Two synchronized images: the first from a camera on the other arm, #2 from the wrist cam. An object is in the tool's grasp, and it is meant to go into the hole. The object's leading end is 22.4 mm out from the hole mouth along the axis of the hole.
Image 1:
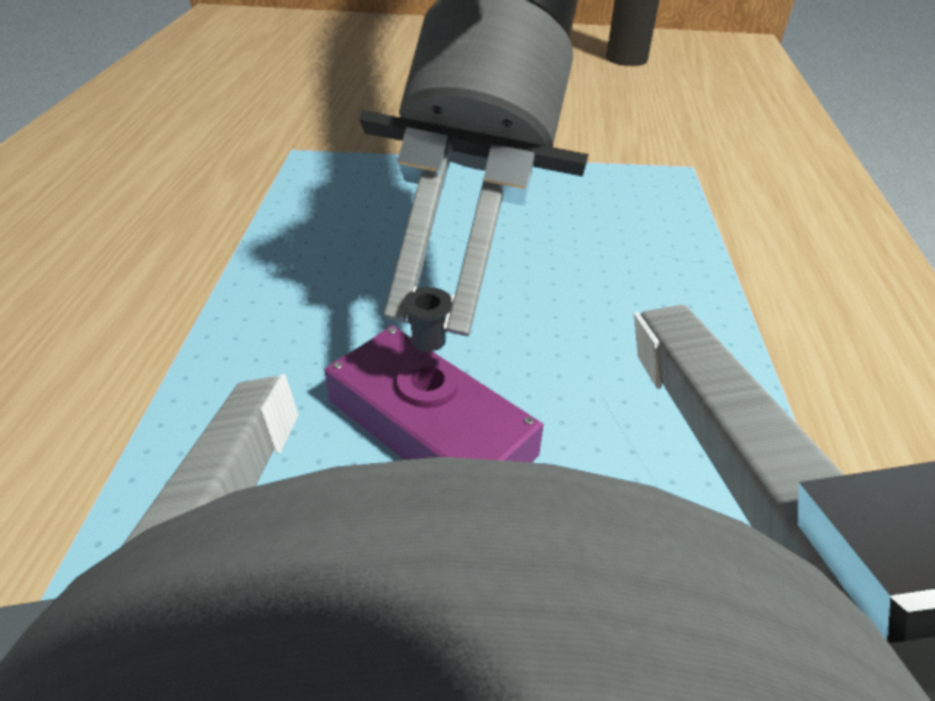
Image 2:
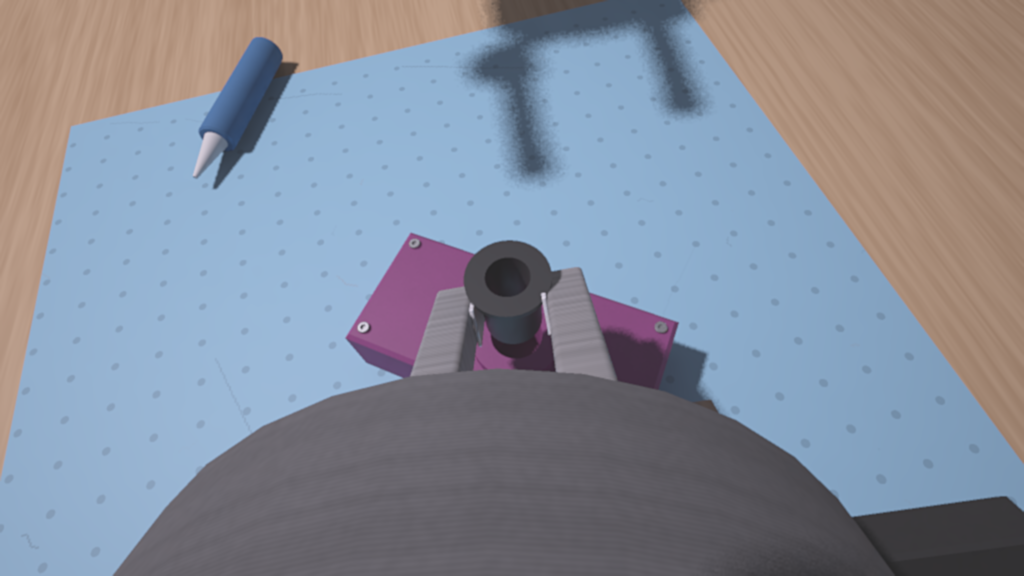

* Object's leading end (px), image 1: (428, 340)
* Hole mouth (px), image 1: (427, 378)
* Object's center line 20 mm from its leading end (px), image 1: (427, 308)
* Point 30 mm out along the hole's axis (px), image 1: (426, 334)
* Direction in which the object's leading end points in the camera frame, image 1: [-0.02, 0.73, 0.68]
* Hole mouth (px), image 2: (516, 334)
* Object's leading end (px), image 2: (513, 317)
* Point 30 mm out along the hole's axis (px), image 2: (510, 292)
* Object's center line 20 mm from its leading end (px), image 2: (508, 284)
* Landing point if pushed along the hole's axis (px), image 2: (518, 346)
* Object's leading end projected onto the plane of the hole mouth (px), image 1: (429, 372)
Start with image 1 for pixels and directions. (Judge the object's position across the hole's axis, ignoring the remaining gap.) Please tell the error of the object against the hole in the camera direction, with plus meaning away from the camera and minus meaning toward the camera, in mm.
+4.3 mm
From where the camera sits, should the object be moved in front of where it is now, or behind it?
in front
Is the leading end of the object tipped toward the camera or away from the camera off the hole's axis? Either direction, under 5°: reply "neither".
neither
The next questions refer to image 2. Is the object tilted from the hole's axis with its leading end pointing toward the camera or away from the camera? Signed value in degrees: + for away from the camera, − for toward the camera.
0
